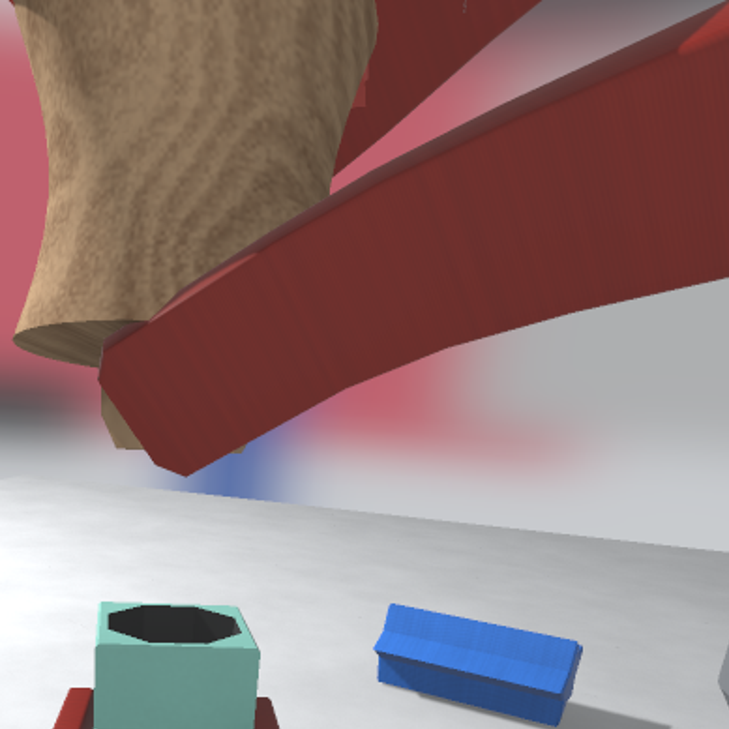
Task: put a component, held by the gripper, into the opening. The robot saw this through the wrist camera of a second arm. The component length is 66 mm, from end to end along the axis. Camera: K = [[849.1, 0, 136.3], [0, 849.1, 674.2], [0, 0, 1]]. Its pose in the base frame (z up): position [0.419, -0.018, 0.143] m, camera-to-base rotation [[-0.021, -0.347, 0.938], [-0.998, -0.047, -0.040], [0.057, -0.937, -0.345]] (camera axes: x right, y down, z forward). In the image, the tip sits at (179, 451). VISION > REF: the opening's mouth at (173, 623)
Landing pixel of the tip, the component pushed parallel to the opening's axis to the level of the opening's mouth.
(169, 644)
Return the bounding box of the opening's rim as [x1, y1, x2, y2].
[107, 605, 240, 643]
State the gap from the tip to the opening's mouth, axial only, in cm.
2.3
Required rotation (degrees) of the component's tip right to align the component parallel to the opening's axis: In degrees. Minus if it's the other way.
0
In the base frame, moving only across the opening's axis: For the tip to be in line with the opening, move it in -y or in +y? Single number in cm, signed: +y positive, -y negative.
-0.1
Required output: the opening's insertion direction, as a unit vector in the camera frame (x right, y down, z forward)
[-0.04, 0.94, 0.34]
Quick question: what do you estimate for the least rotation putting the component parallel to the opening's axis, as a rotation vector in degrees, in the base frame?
[0, -6, 0]
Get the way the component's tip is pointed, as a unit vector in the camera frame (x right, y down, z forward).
[-0.04, 0.97, 0.25]
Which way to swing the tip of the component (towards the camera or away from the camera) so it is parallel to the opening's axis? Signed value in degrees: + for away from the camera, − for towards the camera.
6
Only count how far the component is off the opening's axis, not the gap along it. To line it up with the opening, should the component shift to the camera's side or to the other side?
the other side
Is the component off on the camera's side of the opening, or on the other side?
the camera's side
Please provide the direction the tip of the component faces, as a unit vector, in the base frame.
[-0.10, -0.02, -0.99]
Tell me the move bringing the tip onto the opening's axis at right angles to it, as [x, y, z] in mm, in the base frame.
[9.3, -1.1, 0.0]
